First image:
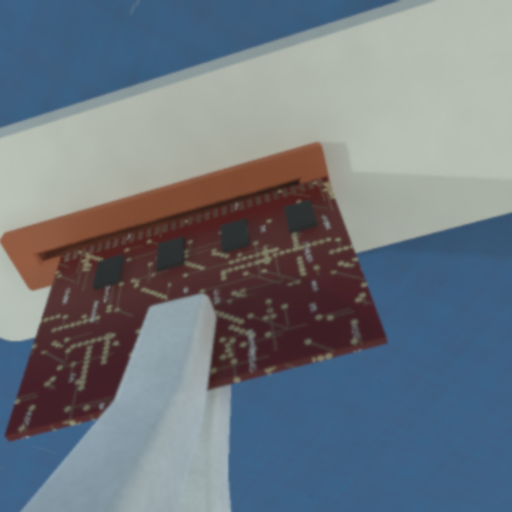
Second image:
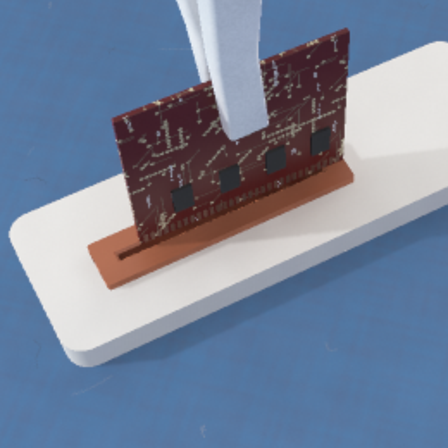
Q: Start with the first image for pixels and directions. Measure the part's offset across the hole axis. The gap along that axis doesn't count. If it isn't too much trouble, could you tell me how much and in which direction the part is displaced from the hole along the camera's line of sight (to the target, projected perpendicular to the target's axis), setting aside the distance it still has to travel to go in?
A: 3.0 mm toward the camera
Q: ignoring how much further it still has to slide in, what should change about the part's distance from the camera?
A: make it farther
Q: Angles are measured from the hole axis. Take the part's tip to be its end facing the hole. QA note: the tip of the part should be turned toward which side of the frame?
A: Right
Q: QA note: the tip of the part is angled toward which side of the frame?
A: Left
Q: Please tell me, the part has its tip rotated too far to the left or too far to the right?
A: Too far to the left.
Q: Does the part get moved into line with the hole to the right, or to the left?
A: left
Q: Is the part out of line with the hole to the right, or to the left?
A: right
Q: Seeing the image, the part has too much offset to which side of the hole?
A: The right
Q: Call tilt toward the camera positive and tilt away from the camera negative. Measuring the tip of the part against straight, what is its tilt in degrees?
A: +2.0°
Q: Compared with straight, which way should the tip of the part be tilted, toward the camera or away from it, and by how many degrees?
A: Away from the camera, 2.0°
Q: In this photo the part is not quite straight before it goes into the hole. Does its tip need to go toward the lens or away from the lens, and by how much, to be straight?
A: Away from the lens, 2.0°
